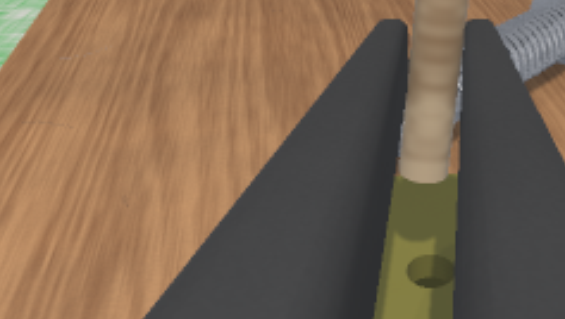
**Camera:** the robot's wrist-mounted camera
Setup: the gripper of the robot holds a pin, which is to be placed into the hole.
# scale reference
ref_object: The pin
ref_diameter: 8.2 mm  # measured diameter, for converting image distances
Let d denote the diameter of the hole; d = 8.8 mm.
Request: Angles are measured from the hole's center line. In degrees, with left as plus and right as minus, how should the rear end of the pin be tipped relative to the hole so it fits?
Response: +4°

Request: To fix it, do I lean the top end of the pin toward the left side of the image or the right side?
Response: Left side

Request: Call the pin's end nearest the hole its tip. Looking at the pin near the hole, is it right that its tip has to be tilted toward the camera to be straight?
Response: No

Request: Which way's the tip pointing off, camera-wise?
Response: Toward the camera.

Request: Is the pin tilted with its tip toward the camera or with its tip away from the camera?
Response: It's tilted 6° with its tip toward the camera.

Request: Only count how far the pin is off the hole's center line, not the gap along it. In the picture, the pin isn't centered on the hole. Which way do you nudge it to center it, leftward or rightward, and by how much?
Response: Rightward, 1.7 mm

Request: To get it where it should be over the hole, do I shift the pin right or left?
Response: right

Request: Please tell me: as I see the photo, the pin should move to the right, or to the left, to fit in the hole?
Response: To the right
